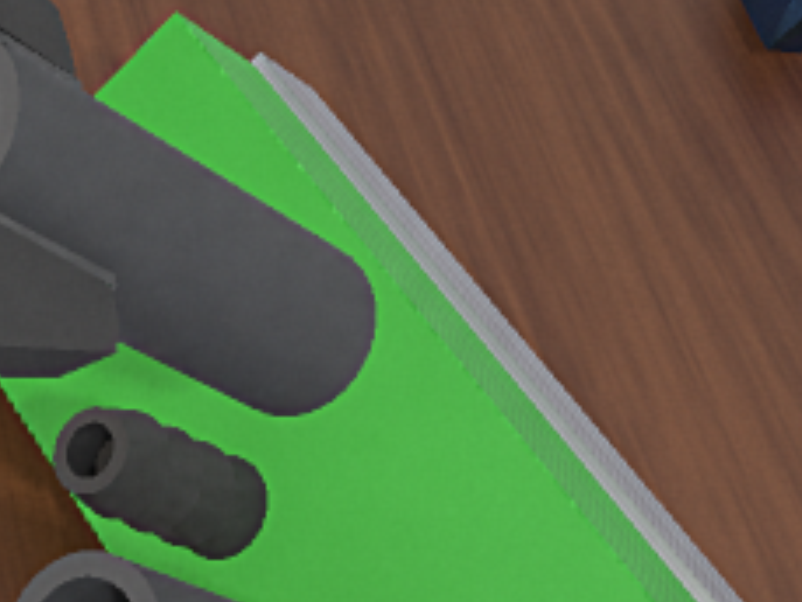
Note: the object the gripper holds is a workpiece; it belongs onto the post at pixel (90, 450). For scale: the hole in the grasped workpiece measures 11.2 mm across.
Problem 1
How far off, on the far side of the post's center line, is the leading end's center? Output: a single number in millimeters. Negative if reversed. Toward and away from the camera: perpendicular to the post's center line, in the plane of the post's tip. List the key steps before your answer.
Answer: Leading end at (298, 329), post at (90, 450)
Gap along the axis ≈ 13.9 mm
Pushed straight on, it lands at (376, 373)
Its miss has a component of 224.9 px to the near side
Scale that way ≈ 9.01 px/mm
Offset = 224.9 / 9.01 = 25.0 mm
Answer: -25.0
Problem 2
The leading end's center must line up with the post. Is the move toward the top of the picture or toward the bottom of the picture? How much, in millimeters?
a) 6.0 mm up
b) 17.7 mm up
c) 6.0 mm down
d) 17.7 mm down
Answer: d
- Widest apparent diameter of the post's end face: 90 px
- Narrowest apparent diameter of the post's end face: 71 px
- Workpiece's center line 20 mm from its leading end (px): (170, 258)
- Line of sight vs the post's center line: 38 degrees
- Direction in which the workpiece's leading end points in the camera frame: [0.55, 0.34, 0.77]
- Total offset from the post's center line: 30.6 mm
